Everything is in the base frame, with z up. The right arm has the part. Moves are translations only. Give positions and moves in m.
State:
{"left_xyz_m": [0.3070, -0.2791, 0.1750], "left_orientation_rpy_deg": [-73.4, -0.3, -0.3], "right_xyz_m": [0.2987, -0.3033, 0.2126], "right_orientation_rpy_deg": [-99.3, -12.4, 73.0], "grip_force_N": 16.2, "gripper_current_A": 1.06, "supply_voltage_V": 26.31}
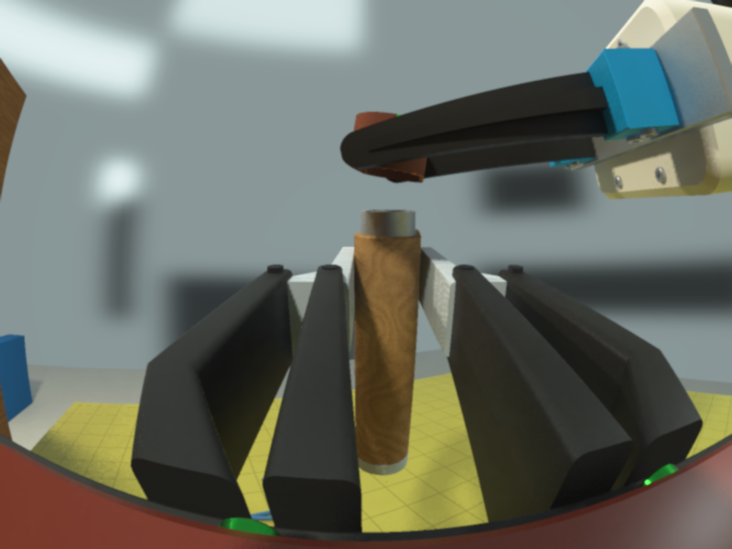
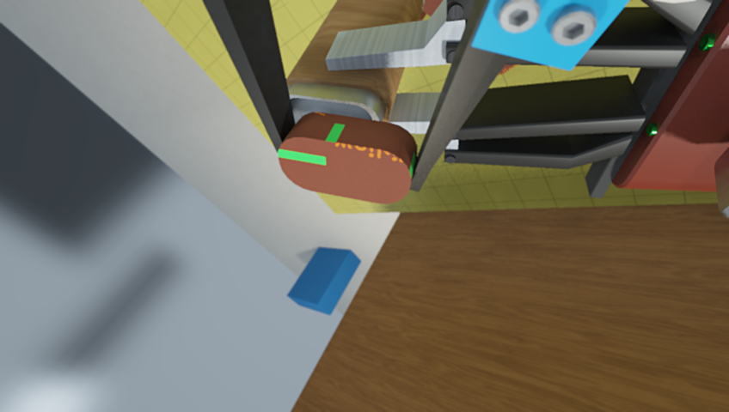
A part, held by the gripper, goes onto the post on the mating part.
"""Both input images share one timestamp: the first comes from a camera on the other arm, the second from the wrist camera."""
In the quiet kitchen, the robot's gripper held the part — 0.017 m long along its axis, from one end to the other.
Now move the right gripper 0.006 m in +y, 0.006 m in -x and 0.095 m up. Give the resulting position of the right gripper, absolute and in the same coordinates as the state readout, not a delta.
[0.2927, -0.2973, 0.3076]

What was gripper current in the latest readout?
1.06 A
